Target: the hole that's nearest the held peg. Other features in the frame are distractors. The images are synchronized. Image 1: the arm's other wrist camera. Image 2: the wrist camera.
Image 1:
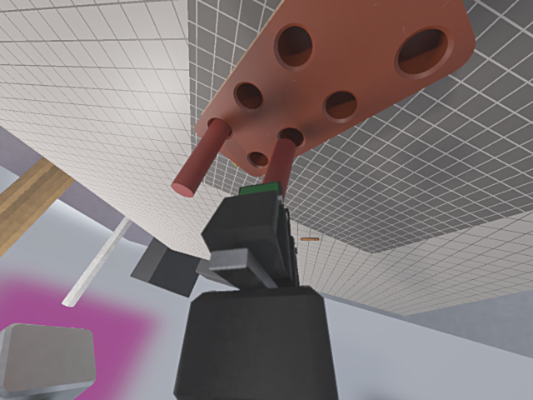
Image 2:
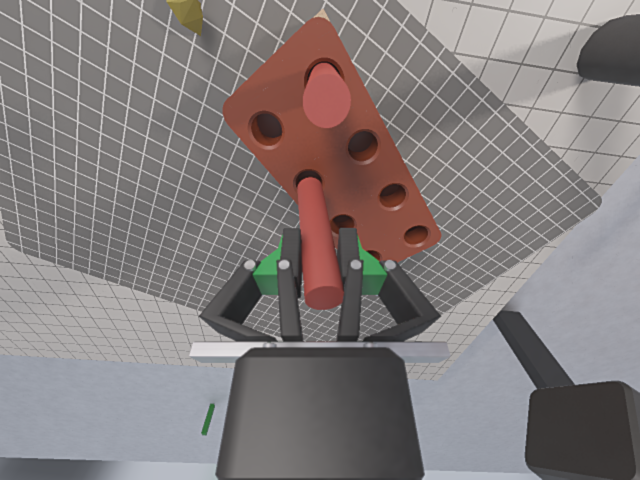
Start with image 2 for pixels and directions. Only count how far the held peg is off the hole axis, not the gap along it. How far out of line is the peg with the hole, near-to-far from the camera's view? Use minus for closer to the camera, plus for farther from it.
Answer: -2.2 mm

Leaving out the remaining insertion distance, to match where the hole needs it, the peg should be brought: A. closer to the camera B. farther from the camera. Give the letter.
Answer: B

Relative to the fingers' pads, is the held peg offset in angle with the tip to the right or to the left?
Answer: Left

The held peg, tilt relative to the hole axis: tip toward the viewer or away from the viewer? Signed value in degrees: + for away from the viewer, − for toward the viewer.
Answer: -4.1

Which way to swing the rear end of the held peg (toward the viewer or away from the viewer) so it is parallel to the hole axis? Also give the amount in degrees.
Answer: Toward, 4.1 degrees

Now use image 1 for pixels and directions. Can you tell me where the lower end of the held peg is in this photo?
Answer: (285, 148)

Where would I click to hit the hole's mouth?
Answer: (291, 139)

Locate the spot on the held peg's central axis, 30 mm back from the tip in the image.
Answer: (277, 173)

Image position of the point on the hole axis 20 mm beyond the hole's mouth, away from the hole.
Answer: (285, 156)

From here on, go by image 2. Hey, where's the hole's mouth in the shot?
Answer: (309, 184)

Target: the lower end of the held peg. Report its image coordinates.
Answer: (310, 189)

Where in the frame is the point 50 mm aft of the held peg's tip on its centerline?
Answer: (316, 234)

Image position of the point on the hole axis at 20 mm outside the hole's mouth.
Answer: (308, 196)

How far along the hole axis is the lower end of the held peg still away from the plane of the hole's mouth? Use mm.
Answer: 12.0 mm

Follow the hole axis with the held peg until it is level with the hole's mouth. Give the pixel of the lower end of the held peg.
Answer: (310, 181)

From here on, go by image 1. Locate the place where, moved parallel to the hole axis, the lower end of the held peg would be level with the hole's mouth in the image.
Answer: (288, 138)

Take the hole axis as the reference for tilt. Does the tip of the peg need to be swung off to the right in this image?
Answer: Yes.

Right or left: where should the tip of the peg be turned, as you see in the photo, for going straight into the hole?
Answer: right

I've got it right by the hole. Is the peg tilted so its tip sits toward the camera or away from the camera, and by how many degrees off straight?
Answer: Tip away from the camera, 7.1°

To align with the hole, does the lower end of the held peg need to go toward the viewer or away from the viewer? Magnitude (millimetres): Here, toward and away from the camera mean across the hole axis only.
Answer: Away, 0.3 mm
